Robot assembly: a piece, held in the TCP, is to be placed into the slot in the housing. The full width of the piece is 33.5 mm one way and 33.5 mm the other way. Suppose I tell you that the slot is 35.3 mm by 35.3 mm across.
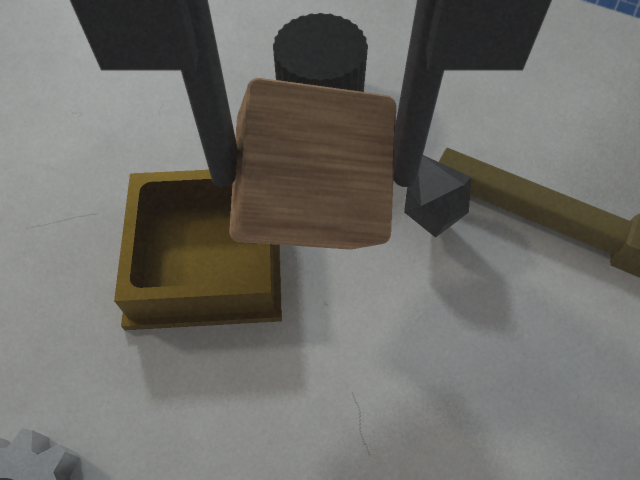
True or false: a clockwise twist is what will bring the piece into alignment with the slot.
False

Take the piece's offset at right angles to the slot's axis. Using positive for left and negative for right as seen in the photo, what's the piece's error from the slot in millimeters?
-29.8 mm

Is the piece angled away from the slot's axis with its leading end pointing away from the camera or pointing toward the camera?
Away

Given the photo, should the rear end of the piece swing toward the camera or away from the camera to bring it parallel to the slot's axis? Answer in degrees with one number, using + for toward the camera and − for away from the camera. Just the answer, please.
-27.6

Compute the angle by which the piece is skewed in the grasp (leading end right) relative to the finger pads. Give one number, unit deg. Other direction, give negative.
-13.7

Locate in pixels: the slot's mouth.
(196, 229)

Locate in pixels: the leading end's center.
(298, 180)

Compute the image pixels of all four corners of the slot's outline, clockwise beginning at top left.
(140, 182), (257, 176), (257, 281), (128, 288)

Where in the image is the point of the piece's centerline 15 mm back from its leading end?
(312, 169)

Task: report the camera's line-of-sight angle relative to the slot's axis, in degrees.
32.4

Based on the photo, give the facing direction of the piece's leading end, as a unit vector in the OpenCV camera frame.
[-0.24, 0.07, 0.97]

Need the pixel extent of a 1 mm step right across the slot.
3.5

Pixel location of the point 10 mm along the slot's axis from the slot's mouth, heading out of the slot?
(189, 211)

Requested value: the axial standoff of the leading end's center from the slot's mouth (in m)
0.0228

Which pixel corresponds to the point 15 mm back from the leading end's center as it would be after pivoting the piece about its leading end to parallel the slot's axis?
(296, 143)

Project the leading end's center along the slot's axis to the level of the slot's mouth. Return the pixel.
(301, 226)
